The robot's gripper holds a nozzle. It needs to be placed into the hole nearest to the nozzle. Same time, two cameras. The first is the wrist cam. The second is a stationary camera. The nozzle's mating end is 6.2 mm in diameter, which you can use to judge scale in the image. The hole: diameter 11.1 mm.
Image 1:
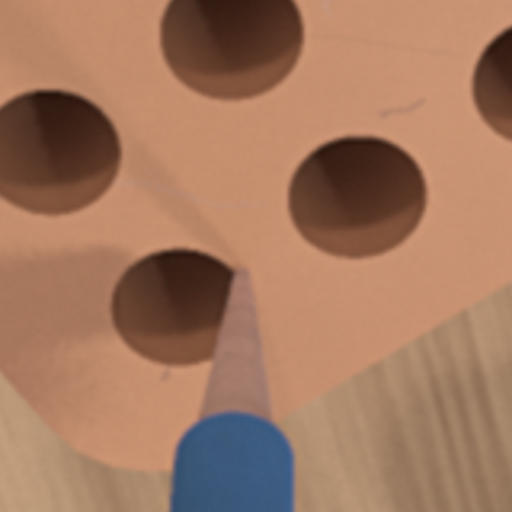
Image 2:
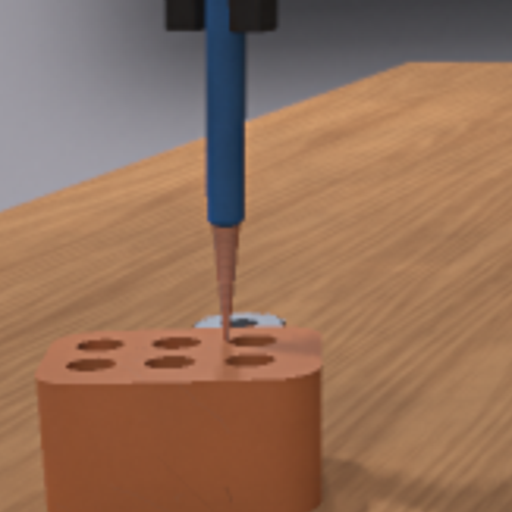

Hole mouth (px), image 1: [179, 308]
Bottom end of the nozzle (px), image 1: [242, 274]
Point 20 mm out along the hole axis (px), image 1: [179, 452]
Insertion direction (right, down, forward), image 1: [-0.02, -0.41, 0.91]
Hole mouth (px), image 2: [252, 340]
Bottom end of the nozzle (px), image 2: [226, 340]
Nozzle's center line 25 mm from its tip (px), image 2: [226, 225]
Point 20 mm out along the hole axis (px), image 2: [250, 248]
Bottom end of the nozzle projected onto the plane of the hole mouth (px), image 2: [226, 341]
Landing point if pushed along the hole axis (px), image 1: [242, 273]

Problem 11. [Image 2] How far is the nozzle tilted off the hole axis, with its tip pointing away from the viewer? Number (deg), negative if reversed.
2

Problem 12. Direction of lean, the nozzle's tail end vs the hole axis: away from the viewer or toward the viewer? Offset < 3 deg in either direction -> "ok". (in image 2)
ok

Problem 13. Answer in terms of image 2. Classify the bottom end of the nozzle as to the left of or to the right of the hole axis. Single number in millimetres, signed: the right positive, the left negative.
-6

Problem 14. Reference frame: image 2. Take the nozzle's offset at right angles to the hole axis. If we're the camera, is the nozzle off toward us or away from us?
away from us
